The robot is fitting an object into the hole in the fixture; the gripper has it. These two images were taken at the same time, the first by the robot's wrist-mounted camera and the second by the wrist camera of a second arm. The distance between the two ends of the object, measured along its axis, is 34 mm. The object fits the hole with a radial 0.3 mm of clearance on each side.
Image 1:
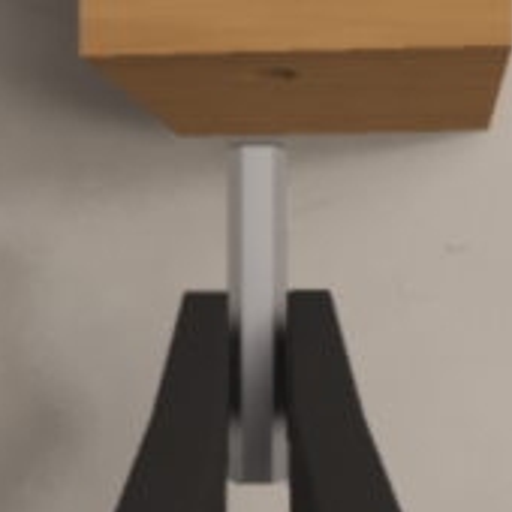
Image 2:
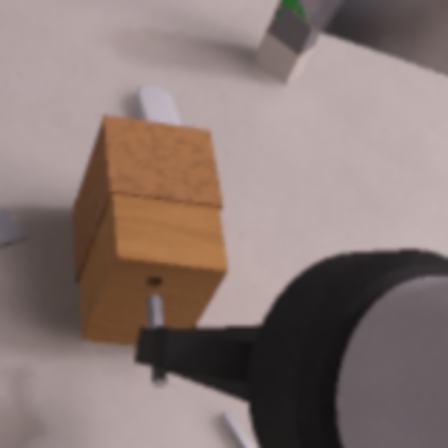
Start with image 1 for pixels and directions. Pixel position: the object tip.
[256, 145]

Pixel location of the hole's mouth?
[265, 74]

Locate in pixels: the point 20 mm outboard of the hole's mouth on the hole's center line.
[266, 270]

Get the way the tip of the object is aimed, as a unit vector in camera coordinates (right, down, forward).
[0.00, -1.00, 0.05]

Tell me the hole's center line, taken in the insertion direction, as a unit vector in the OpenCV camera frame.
[0.00, -1.00, 0.05]

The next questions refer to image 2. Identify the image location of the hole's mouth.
[153, 282]

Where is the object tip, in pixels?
[153, 298]

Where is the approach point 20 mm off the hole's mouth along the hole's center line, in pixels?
[158, 330]

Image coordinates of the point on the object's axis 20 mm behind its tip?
[157, 347]

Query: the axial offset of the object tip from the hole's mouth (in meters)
0.007

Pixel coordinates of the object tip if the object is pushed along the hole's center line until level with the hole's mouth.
[151, 281]

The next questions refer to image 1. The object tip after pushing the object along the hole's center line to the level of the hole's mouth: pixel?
[256, 74]

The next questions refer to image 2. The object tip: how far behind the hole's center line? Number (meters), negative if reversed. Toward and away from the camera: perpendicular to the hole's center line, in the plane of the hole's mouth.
-0.001

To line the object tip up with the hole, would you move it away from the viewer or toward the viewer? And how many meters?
0.001 m away

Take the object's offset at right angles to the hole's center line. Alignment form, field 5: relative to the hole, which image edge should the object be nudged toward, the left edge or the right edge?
Right edge

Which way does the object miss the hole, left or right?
left
